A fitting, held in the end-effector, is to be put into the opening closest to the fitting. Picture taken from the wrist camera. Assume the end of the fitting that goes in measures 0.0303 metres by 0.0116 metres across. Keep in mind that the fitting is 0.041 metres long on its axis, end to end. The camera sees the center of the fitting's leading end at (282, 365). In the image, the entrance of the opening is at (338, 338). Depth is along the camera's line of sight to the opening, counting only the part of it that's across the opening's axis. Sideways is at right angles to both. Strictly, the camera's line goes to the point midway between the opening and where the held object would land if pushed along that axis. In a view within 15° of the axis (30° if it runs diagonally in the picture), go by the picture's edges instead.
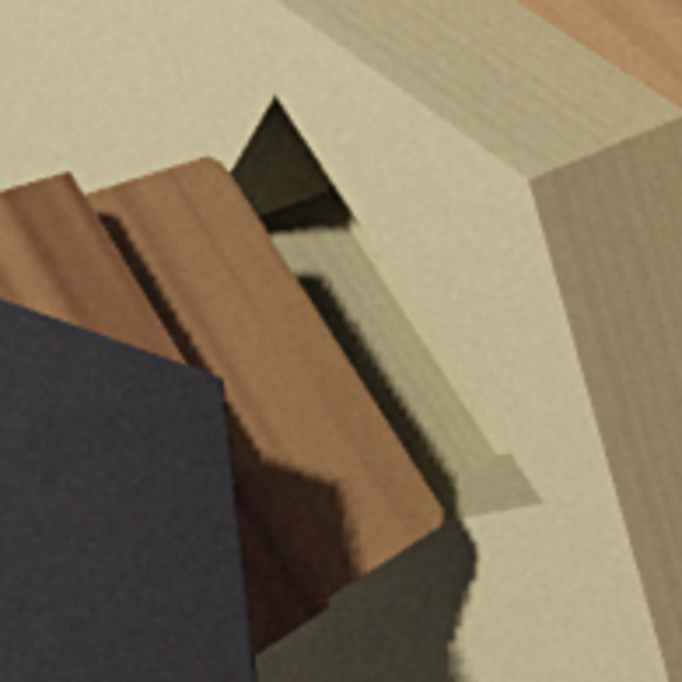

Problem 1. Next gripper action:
It's lined up and straight, so push it straight in.
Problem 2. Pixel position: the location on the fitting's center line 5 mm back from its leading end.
(240, 384)
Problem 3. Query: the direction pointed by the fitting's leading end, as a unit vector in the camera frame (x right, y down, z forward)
[0.68, -0.14, 0.72]
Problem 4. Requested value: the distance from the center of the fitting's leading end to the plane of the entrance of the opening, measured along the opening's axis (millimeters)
7.2 mm
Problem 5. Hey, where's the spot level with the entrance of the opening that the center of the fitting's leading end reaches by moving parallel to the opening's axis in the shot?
(338, 338)
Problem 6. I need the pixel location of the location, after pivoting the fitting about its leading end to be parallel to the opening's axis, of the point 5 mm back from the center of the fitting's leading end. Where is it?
(240, 384)
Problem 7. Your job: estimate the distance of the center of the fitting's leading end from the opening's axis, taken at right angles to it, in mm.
0.0 mm
